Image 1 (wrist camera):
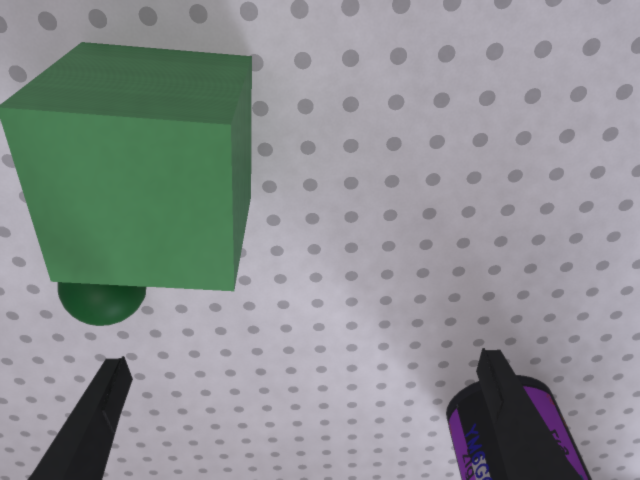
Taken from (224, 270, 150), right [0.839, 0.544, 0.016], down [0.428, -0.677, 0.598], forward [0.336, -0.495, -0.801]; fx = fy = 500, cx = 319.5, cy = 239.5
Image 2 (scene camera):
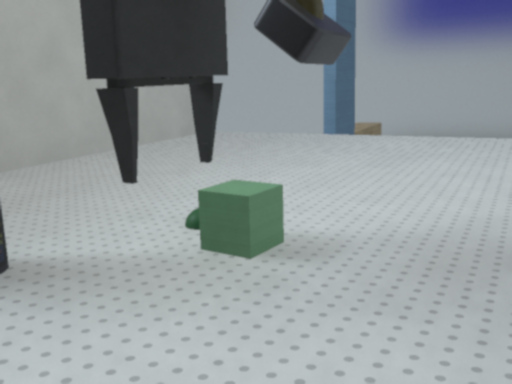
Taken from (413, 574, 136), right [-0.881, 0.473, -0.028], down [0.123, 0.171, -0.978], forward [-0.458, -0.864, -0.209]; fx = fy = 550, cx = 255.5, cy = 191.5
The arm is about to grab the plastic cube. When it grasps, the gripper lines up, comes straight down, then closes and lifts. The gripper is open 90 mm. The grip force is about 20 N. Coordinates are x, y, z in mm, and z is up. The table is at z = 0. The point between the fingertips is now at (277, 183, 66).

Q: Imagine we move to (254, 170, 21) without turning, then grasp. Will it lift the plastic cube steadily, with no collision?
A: No

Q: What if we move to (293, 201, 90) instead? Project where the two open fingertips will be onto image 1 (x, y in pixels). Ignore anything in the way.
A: (199, 439) and (624, 429)

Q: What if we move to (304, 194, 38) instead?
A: (251, 306) and (541, 299)

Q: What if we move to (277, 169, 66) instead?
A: (110, 395) and (443, 388)

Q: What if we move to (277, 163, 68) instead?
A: (100, 414) and (430, 406)
